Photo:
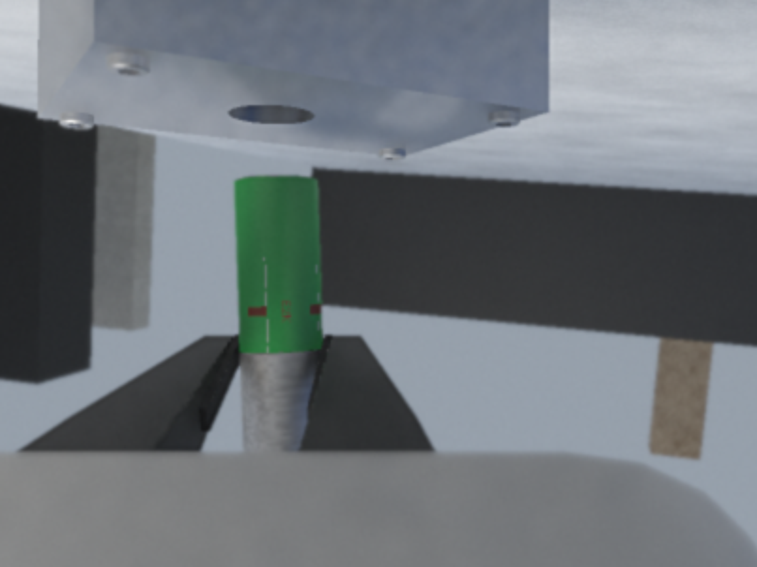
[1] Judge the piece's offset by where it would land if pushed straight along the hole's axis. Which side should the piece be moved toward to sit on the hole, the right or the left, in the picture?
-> left

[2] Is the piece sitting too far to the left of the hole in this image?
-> No

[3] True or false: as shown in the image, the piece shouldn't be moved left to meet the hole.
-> False

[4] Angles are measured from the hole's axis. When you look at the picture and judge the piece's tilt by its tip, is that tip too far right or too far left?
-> The tip is too far left.

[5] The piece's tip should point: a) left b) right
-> b
